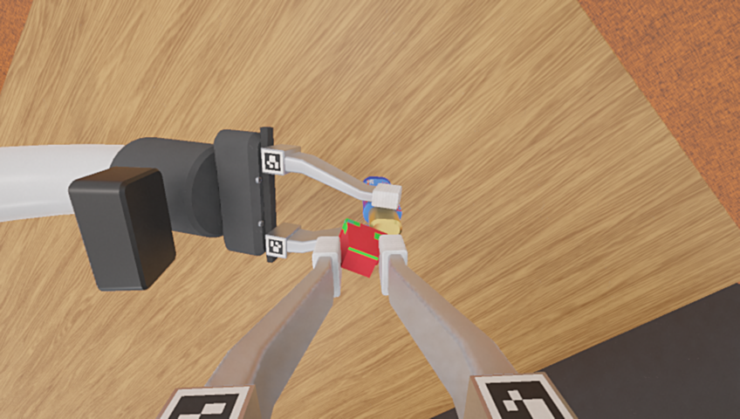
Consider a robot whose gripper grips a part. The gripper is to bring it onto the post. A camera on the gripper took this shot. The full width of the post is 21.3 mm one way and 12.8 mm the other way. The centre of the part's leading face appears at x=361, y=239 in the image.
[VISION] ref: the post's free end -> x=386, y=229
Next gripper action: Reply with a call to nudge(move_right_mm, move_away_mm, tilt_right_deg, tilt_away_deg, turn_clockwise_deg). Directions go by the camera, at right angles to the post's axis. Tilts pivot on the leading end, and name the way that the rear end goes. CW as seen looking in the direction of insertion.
nudge(15.2, 3.5, 2, 5, -17)

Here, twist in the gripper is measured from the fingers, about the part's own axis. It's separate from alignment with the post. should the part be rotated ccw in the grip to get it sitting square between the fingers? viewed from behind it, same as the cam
yes
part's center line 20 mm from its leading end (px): x=360, y=253
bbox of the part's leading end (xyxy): [335, 217, 388, 260]
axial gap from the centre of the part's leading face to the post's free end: 16.1 mm
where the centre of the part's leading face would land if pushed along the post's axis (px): x=361, y=227
